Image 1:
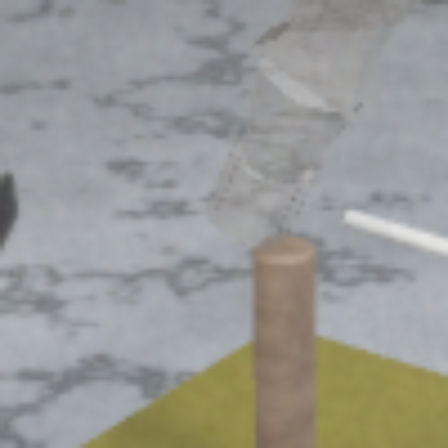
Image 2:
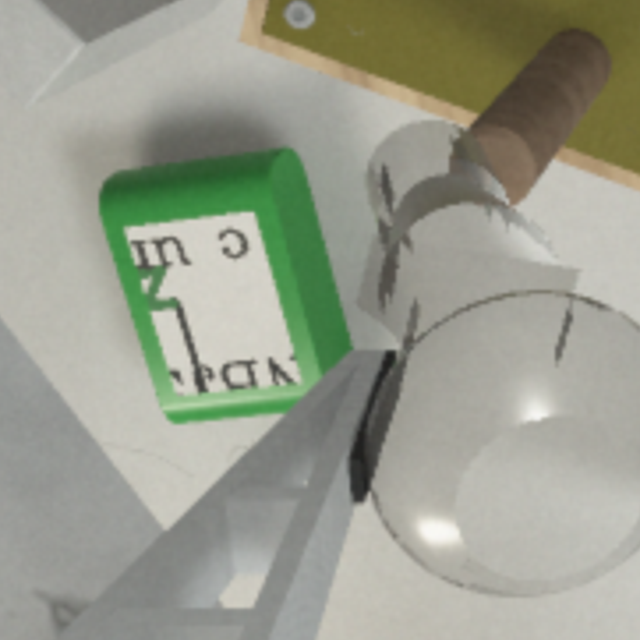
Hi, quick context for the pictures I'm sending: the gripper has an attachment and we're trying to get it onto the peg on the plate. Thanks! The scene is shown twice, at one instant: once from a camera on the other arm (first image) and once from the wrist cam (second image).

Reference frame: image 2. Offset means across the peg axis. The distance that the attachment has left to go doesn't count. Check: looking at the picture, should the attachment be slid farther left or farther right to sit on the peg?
Farther right

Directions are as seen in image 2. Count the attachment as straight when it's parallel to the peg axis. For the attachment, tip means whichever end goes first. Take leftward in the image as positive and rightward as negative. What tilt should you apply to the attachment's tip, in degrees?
-24°

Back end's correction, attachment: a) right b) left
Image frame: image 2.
b

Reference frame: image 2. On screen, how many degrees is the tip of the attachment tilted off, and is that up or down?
4°, up
